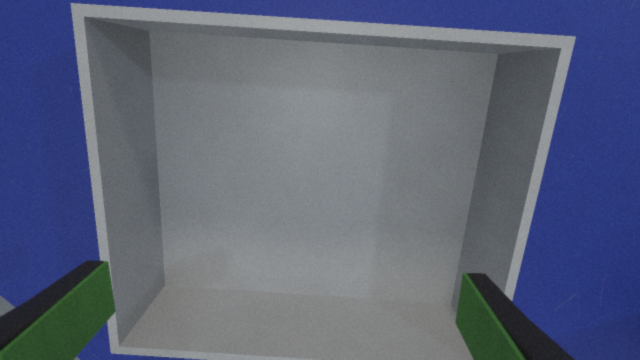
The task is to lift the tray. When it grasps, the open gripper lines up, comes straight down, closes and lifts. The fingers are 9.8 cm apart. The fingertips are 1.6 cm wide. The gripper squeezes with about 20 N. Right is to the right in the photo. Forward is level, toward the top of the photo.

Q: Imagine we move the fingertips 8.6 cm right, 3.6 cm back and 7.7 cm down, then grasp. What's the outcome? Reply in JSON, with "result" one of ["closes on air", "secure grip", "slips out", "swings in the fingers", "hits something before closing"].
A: {"result": "secure grip"}
